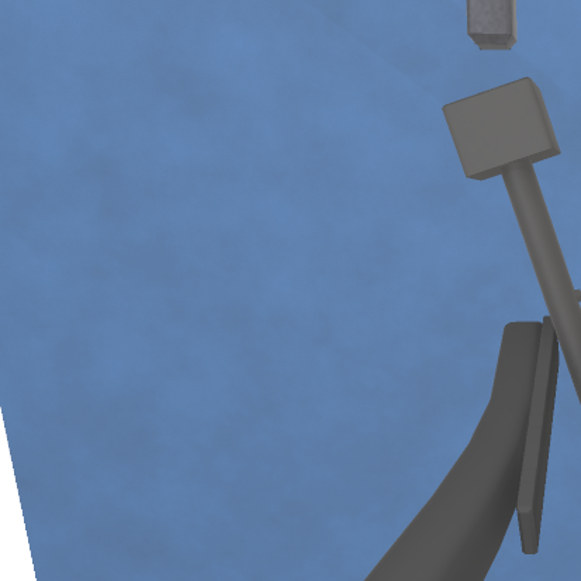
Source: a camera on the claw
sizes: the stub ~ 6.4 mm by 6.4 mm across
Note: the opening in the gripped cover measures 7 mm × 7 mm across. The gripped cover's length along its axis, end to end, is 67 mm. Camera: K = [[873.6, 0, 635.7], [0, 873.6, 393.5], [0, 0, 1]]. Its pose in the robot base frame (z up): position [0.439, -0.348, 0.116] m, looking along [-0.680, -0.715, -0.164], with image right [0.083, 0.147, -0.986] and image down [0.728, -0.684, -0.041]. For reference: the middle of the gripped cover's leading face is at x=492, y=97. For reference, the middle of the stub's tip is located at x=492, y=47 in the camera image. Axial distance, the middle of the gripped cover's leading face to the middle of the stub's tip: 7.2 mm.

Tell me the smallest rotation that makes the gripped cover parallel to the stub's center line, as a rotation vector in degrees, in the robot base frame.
[-15, -10, -3]
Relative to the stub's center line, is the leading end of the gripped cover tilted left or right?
Left
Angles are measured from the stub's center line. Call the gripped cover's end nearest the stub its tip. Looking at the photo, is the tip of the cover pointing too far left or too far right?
It's pointing too far left.
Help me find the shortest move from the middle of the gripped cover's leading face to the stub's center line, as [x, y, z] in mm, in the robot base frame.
[-1.9, -1.4, -0.2]
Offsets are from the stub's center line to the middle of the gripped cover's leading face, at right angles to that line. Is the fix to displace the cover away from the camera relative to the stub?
Yes
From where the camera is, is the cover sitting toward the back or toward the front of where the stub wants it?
front
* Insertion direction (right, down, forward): [0.01, -0.98, -0.20]
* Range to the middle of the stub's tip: 13.8 cm
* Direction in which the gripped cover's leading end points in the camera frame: [-0.31, -0.93, -0.19]
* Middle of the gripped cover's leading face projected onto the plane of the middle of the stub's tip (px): x=491, y=44
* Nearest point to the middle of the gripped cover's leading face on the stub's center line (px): x=494, y=99
